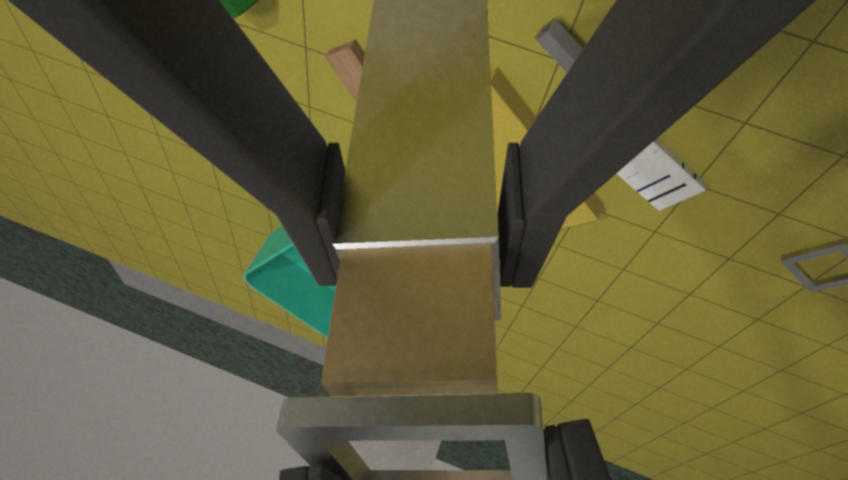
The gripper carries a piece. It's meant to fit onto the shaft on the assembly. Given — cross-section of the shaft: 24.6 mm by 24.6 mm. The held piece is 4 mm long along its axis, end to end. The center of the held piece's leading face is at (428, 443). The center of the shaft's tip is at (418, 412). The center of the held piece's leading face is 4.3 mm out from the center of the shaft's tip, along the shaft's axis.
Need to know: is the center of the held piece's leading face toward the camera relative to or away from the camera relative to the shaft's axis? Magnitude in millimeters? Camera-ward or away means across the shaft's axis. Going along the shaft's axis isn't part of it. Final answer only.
1.3 mm away
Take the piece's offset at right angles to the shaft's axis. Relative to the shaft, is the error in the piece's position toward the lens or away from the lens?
Away from the lens
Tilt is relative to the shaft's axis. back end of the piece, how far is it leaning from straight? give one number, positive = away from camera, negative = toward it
-3°
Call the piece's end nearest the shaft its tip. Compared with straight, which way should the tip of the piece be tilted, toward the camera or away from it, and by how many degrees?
Toward the camera, 3°
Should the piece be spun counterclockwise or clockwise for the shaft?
Clockwise
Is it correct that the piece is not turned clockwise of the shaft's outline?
Yes
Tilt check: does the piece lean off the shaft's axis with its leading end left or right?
right
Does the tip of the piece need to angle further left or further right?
Further left
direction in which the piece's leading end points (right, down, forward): [0.07, -0.77, 0.64]
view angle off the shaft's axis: 71 degrees
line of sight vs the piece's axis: 70 degrees
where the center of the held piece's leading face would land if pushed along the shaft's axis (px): (429, 415)
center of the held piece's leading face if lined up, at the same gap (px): (417, 439)
